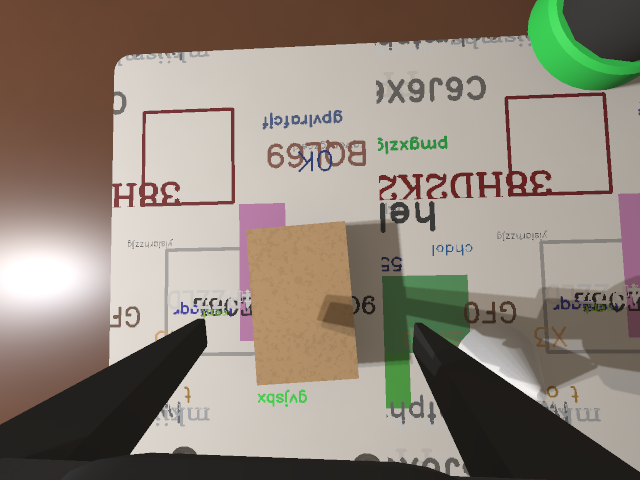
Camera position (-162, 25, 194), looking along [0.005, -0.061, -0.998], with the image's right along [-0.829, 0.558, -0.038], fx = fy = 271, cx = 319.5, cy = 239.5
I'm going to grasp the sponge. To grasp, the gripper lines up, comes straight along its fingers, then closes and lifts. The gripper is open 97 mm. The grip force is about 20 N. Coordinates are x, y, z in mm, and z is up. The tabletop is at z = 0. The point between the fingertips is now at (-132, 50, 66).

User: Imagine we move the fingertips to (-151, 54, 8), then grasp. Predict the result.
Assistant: A finger hits the sponge on the way in.

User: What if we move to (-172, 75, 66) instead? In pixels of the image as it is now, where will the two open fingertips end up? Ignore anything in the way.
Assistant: (305, 329) and (518, 333)

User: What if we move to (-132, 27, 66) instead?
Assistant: (180, 290) and (384, 293)

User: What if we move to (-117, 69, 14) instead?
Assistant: (237, 345) and (386, 348)

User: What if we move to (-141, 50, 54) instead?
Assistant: (231, 314) and (421, 318)
